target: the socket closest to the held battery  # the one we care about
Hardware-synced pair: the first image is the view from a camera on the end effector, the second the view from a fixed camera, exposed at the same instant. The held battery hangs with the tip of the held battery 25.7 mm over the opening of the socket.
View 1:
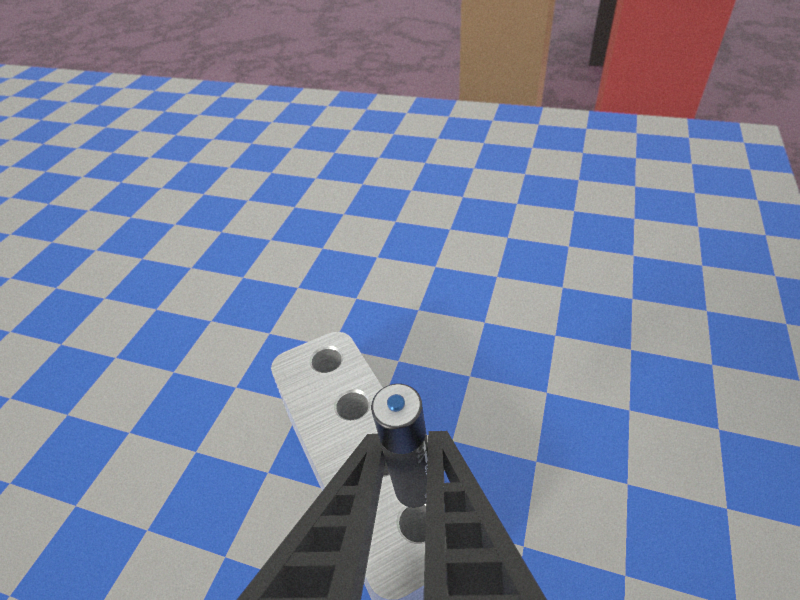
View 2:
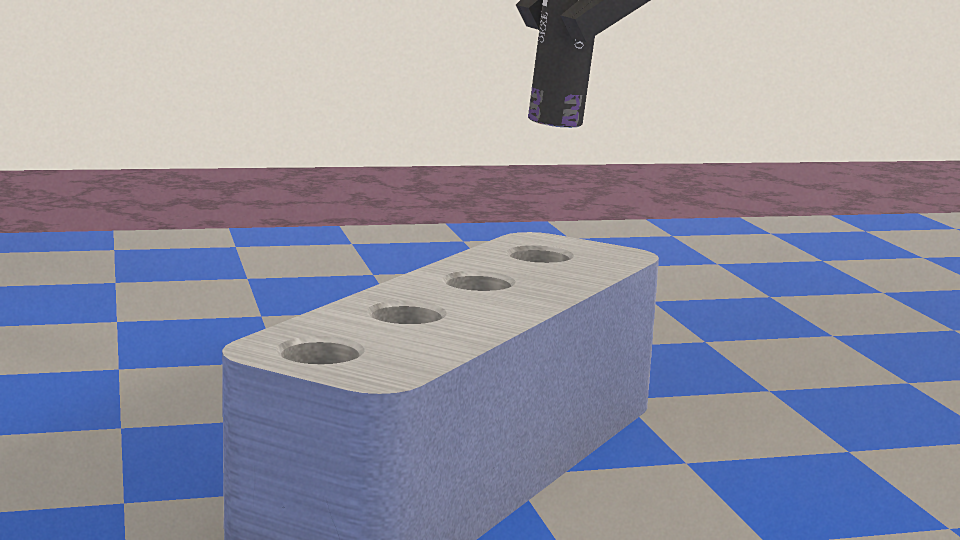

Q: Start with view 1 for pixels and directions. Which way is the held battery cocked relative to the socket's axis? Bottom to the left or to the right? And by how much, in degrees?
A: right, 2.9 degrees
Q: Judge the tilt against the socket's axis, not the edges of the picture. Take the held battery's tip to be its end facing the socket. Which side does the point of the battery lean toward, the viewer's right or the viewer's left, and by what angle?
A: The viewer's right, 2.9°
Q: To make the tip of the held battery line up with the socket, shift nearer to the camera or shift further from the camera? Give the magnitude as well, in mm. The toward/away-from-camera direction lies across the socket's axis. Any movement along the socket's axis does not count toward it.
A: further, 1.6 mm
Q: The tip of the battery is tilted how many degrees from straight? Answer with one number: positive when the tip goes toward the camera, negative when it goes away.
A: -3.5°
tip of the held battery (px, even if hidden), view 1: (414, 488)
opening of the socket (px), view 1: (418, 521)
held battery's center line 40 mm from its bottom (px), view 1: (398, 414)
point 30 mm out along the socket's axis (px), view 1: (414, 474)
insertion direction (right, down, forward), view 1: [0.07, 0.70, 0.72]
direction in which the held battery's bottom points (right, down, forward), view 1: [0.11, 0.65, 0.75]
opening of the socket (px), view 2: (539, 253)
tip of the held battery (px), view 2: (554, 122)
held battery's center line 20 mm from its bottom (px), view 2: (569, 16)
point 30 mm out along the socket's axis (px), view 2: (548, 100)
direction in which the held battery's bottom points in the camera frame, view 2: [-0.12, 0.96, 0.27]
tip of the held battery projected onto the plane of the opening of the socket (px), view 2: (547, 253)
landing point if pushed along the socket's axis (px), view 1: (417, 527)
